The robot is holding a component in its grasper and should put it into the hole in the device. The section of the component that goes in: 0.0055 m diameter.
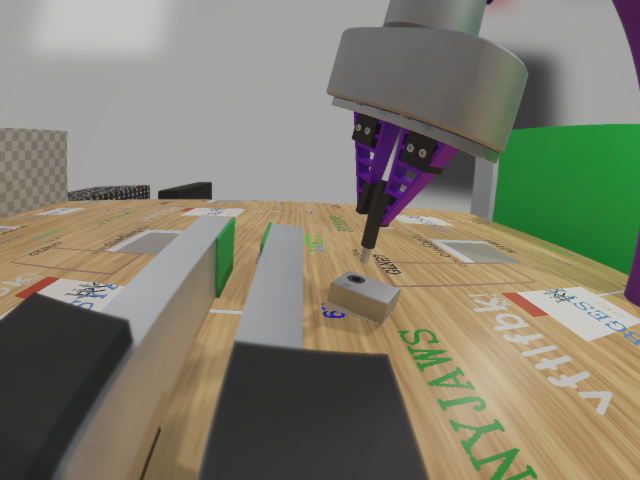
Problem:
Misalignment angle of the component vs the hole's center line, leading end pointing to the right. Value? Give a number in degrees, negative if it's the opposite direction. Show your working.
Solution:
Leading end at (363, 262)
50 mm back along its center line: (382, 184)
If it were straight, that would be at (380, 183)
The difference has a component of 1.9 px to the right
At about 1.71 px/mm, that's 1.9 / 1.71 = 1.1 mm
Its rear end leans asin(1.1 / 50) = 1° that way, so its leading end points to the left
Final answer: -1
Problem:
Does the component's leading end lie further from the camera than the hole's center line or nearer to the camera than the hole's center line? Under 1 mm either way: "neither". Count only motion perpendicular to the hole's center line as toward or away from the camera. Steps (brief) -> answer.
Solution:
Leading end at (363, 262), hole at (356, 279)
Gap along the axis ≈ 11.5 mm
Pushed straight in, it lands at (359, 278)
Its miss has a component of 1.4 px further from the camera
Scale that way ≈ 0.63 px/mm
Offset = 1.4 / 0.63 = 2.2 mm
Final answer: Further
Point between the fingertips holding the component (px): (371, 218)
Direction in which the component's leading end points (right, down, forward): [-0.18, 0.93, 0.33]
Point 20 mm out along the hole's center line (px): (362, 249)
